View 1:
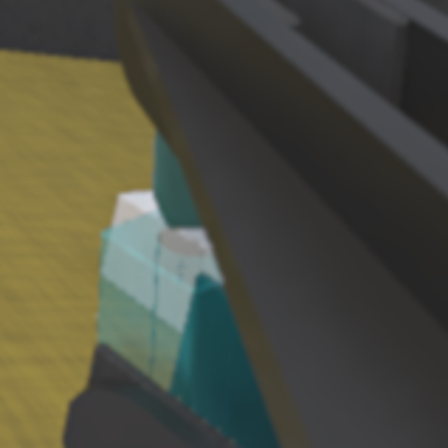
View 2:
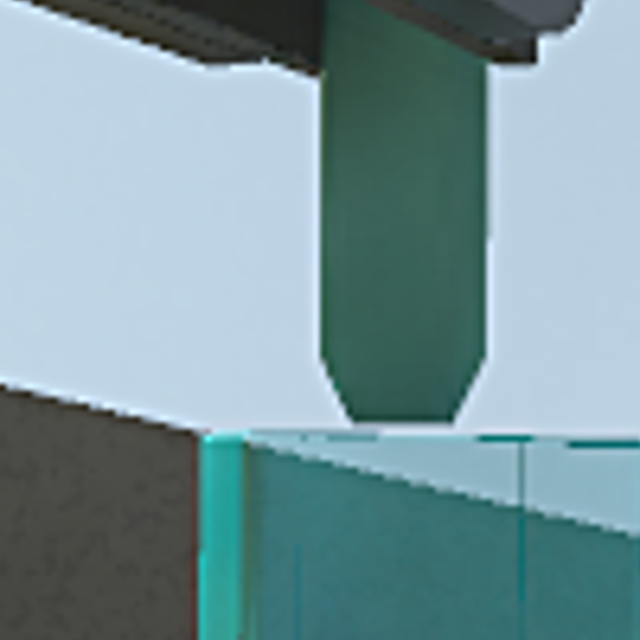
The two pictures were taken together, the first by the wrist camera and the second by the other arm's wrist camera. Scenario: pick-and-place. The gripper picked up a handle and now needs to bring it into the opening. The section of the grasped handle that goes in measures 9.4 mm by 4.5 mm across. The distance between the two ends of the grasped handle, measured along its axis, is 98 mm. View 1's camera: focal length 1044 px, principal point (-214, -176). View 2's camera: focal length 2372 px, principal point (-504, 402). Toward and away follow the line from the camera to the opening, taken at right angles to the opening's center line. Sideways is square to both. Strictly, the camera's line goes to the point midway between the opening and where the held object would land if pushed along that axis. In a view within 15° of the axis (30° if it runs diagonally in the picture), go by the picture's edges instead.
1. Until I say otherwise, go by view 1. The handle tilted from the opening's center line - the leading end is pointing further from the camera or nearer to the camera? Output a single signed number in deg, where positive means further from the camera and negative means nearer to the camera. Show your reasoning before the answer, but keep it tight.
If it were straight, the handle would be seen about 61° from end-on
It's seen about 61° from end-on
Its back end leans 61 - 61 = 0°
Answer: 0

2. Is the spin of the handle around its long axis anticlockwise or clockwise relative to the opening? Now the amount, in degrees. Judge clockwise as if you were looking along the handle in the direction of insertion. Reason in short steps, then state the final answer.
Across its leading end, its midline runs from (165, 225) to (205, 224)
Matched to the opening, that would run from (171, 230) to (199, 219)
So it's rolled about 30° clockwise
Answer: clockwise, 30°

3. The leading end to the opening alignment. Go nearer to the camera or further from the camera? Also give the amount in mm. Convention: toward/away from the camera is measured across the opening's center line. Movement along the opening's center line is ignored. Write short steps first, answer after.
View 1: leading end at (185, 224), opening at (198, 236)
View 2: leading end at (401, 425), opening at (411, 436)
Let g be the gap along the axis, d the offset away from view 1's camera, and s the offset to the right in view 1
s ≈ -1.7 mm
In view 1 it looks 1.2 mm out along the axis: 0.87 g + 0.49 d = 1.2
In view 2 it looks -0.6 mm across the axis (right is positive): 0.63 d + 0.78 s = -0.6
Solving: g = 0.7 mm, d = 1.2 mm
Answer: nearer, 1.2 mm
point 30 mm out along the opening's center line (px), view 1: (210, 27)
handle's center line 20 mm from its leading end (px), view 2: (403, 83)
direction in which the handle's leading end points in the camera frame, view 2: [-0.02, 1.00, -0.02]
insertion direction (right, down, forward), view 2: [-0.02, 1.00, -0.02]
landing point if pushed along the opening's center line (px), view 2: (401, 436)
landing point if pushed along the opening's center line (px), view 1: (185, 229)
